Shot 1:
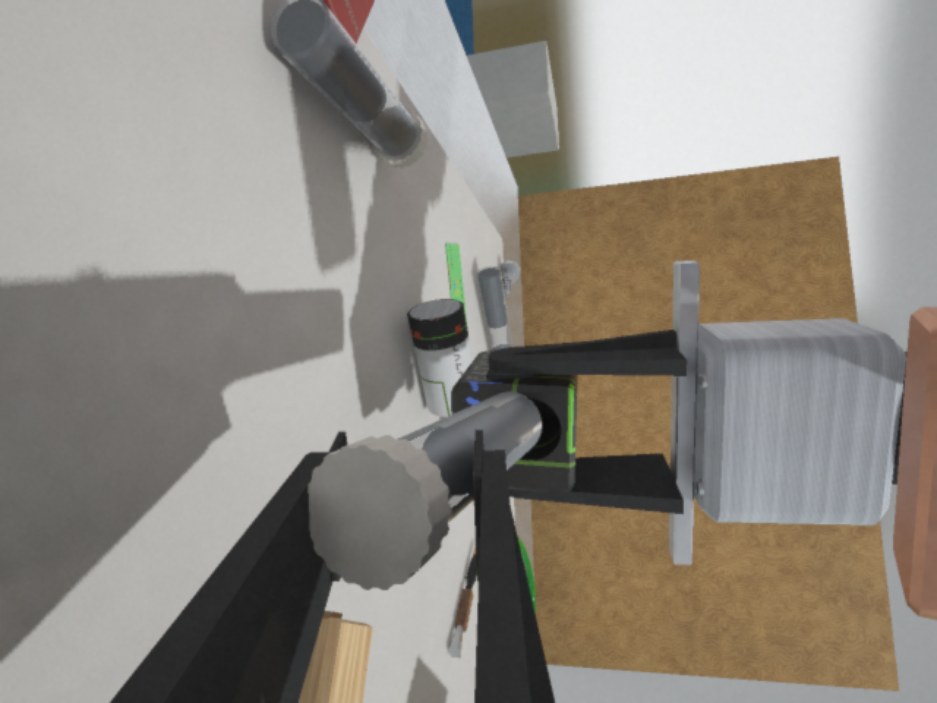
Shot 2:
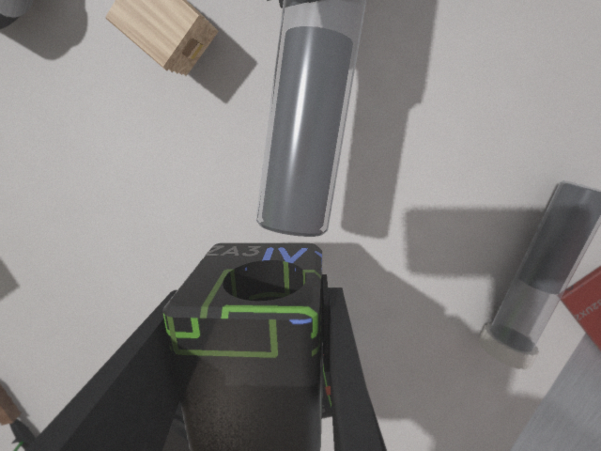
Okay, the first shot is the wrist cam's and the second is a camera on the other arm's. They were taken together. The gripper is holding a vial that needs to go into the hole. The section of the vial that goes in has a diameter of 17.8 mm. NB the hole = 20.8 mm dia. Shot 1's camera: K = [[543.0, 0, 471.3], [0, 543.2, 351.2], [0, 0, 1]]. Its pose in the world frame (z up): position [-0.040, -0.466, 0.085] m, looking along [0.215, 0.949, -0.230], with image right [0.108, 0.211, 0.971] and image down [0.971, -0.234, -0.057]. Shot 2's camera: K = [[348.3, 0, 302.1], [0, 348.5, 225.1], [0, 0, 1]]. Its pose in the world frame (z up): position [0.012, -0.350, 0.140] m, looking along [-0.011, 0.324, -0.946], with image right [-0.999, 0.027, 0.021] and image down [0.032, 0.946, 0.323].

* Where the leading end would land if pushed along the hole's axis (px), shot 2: (293, 272)
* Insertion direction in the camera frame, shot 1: [0.19, -0.23, 0.95]
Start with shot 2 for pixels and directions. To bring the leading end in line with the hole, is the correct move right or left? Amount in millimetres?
Left, 7 mm
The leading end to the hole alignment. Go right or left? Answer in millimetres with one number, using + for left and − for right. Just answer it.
7
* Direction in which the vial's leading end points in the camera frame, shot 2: [-0.15, 0.97, 0.19]
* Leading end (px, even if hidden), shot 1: (511, 422)
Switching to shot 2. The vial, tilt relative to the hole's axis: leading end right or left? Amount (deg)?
Left, 11°
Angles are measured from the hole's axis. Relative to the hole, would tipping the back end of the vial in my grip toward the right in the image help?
No
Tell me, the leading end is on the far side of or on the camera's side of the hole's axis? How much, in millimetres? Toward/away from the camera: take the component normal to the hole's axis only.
Far side, 2 mm
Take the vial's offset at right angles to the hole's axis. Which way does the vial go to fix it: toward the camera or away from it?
Toward the camera, 2 mm.
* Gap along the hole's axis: 12 mm
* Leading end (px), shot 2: (291, 228)
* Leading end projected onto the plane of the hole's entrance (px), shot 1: (516, 408)
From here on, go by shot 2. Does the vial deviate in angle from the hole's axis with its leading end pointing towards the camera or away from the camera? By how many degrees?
Towards, 8°
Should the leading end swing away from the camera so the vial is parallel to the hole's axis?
Yes
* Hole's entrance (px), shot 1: (527, 429)
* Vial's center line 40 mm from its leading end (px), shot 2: (316, 54)
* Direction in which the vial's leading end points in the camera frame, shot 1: [0.35, -0.06, 0.93]
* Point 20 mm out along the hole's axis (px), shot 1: (520, 456)
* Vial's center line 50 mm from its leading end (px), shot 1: (440, 469)
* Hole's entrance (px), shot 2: (265, 278)
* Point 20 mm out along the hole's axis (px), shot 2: (259, 201)
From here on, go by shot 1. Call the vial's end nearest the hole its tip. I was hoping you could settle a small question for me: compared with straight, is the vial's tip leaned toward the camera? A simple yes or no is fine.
No
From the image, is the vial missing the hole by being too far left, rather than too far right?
Yes
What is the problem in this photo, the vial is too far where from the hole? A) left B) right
A
